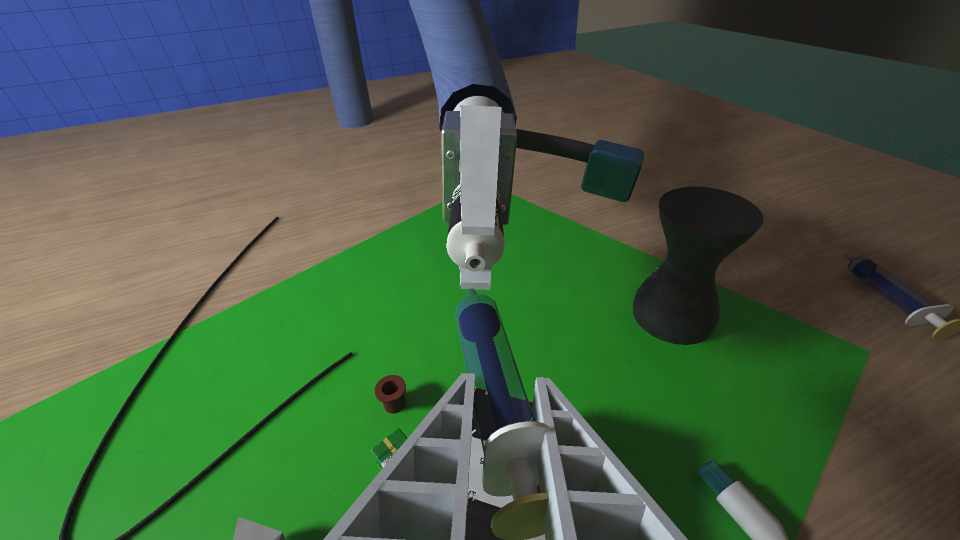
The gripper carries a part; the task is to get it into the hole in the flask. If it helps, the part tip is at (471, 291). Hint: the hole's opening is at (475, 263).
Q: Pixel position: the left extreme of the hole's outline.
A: (469, 263)
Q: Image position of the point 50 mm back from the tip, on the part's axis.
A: (495, 382)
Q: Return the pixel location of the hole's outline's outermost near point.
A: (475, 258)
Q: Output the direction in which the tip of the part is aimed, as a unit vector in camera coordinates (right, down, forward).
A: [-0.19, -0.57, 0.80]
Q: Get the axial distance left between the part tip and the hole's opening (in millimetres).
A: 12.3 mm
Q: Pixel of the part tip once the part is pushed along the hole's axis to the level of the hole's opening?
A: (471, 274)
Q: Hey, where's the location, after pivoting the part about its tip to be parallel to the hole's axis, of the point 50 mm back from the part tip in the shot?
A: (468, 384)
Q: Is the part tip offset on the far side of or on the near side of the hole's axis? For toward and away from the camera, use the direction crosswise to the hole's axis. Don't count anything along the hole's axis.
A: Far side
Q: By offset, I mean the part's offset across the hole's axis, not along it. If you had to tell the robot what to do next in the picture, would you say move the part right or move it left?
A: I'd say move it right.
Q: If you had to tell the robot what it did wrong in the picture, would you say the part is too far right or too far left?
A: I'd say it's too far left.
